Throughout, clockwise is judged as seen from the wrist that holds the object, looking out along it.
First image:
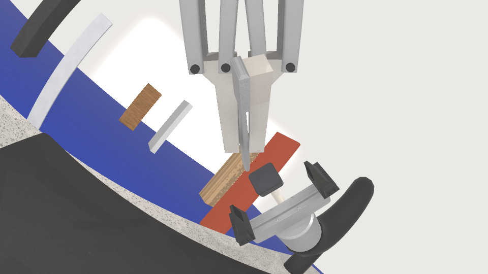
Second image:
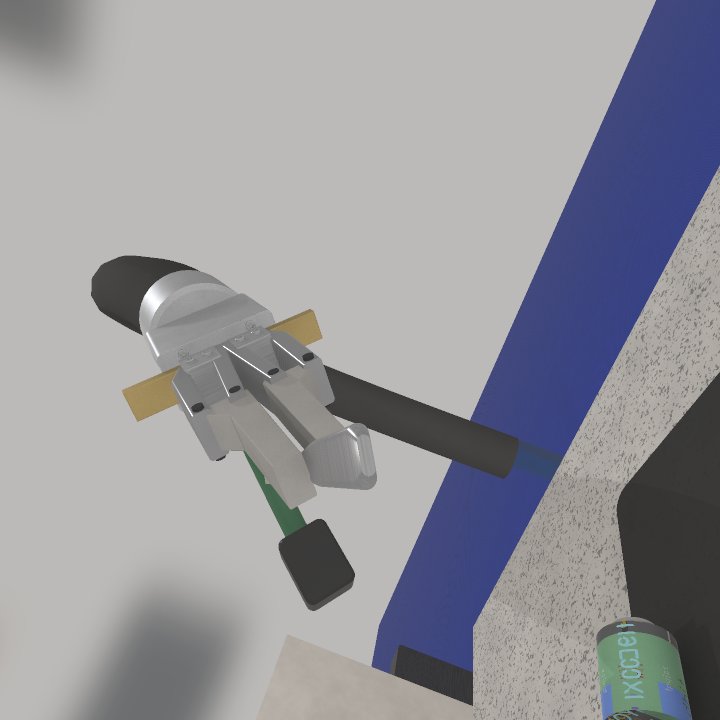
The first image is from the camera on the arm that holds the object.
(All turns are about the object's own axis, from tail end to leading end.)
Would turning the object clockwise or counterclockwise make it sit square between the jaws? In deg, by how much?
clockwise, 17°
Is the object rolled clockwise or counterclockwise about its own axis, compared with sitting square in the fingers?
counterclockwise
